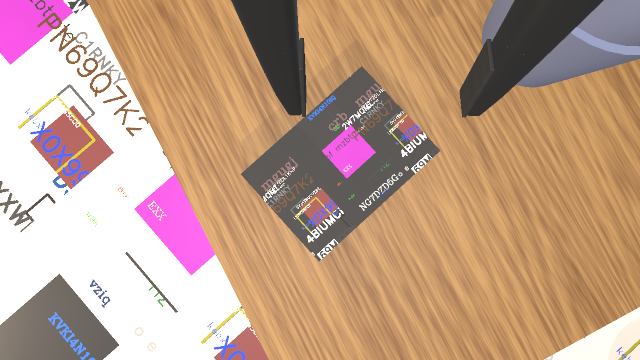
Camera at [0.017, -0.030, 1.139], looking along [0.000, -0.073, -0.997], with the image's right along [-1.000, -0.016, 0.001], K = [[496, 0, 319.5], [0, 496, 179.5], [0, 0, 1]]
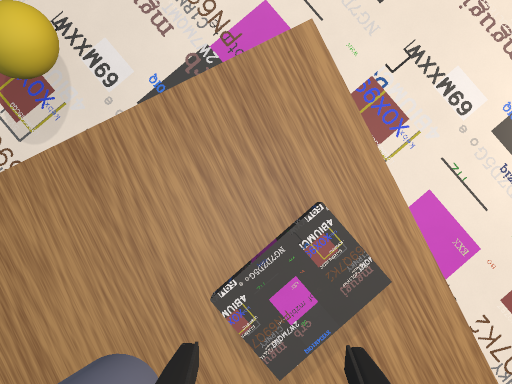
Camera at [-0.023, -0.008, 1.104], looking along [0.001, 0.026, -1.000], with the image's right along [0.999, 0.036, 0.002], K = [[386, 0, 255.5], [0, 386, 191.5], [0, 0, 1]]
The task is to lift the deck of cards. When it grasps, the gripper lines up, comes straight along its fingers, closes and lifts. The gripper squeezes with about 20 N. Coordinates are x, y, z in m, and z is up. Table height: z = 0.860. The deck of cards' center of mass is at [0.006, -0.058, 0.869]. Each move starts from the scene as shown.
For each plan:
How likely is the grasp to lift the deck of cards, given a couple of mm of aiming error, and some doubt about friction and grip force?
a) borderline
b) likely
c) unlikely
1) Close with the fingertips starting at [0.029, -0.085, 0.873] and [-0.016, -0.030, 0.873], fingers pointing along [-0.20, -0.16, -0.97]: b
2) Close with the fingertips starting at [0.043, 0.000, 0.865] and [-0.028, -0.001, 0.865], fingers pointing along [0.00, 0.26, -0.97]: c
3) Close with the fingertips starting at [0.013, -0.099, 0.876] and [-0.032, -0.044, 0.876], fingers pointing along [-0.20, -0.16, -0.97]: b
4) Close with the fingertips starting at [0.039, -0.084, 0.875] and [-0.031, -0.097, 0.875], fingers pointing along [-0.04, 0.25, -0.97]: c
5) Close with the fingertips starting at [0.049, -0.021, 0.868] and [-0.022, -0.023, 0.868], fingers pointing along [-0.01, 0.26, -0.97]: c
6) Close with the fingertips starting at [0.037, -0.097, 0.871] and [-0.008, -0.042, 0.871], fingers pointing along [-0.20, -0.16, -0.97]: c
